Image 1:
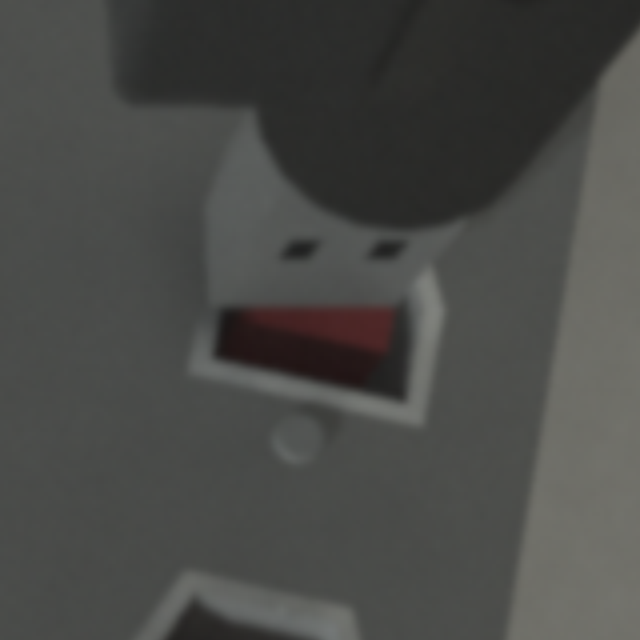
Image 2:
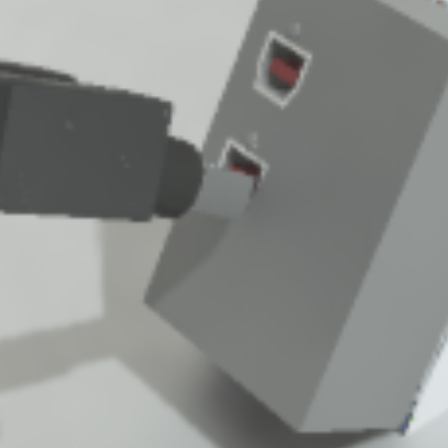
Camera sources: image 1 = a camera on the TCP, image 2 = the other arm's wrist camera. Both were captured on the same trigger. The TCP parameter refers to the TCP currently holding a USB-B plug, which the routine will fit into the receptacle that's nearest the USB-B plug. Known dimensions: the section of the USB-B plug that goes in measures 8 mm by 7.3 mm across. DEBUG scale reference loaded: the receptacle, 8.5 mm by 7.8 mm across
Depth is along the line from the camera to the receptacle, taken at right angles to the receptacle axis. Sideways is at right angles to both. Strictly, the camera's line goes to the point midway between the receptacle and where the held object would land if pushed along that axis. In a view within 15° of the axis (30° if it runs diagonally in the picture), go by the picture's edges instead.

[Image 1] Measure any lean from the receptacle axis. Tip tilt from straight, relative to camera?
6° away from the camera.
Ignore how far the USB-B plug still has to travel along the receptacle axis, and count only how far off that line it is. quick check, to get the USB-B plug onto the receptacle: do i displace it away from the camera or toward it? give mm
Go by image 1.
toward the camera, 1.4 mm
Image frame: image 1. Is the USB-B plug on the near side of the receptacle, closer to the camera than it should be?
No
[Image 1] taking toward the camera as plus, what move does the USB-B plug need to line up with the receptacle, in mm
+1.4 mm
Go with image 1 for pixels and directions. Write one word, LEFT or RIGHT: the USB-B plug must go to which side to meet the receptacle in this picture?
RIGHT
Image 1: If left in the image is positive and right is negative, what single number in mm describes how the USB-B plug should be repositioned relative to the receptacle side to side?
-2.6 mm
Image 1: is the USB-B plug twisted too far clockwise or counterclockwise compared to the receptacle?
counterclockwise
